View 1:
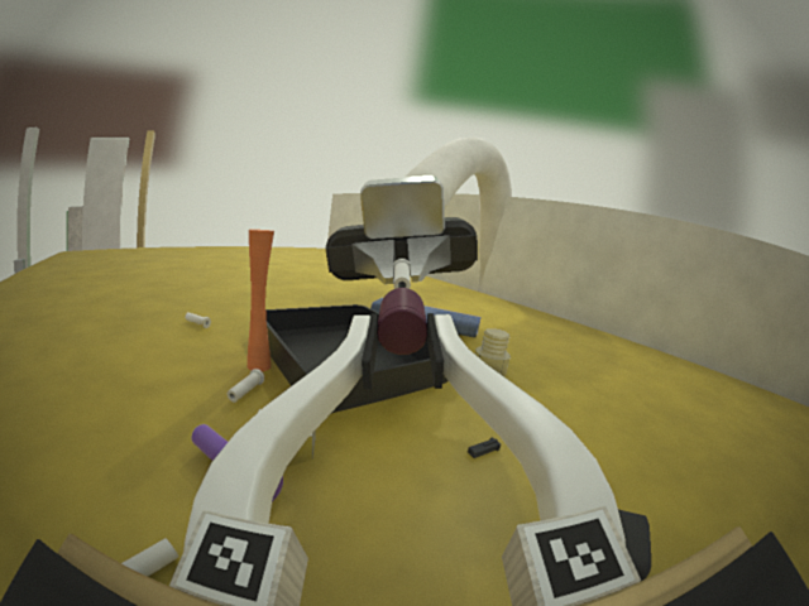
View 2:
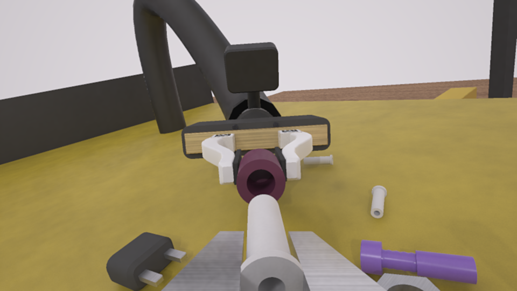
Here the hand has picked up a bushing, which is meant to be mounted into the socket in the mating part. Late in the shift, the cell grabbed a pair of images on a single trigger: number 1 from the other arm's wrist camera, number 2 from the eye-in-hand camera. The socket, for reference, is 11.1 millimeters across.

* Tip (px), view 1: [402, 285]
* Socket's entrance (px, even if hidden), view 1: [402, 308]
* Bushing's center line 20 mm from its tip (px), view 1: [402, 274]
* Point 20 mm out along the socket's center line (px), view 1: [402, 292]
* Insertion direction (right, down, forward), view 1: [0.01, 0.37, -0.93]
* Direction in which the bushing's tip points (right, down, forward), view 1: [0.01, 0.36, -0.93]
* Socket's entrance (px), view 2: [261, 183]
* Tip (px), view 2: [263, 209]
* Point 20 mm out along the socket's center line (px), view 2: [262, 202]
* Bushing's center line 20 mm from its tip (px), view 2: [267, 247]
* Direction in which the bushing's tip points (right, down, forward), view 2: [-0.02, -0.16, 0.99]
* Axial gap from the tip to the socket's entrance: 28.1 mm
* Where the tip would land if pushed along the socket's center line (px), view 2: [260, 180]
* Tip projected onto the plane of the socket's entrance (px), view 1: [402, 305]
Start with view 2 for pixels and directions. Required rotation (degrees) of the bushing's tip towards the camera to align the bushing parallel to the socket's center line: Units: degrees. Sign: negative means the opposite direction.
0
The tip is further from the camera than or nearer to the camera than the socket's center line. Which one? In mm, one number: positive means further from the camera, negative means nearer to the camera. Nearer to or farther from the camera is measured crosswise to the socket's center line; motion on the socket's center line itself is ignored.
-1.1
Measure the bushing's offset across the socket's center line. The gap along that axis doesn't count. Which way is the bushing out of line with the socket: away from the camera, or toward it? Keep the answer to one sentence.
It is out of line toward the camera.
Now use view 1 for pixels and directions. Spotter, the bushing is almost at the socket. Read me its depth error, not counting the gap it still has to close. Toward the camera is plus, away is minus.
+1.1 mm
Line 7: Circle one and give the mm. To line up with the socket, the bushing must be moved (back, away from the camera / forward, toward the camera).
Back, away from the camera, 1.1 mm
